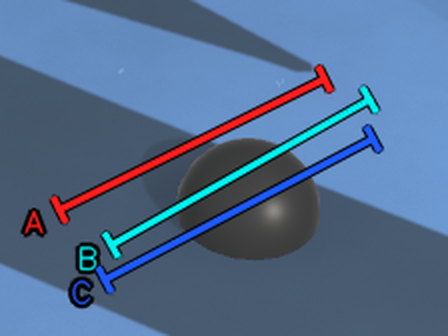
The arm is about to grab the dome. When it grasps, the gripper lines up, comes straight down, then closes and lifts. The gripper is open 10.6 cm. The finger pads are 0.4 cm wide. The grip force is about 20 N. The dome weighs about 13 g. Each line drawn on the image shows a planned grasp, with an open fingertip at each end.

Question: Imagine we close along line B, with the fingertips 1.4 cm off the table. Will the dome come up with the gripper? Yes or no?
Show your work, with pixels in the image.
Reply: Open fingertips: [111, 245] and [369, 99]
Way in: clear.
The fingers overlap it by 0.8 cm from their tips.
They meet a corner or a slope.
That's too steep for friction to hold.
Answer: No
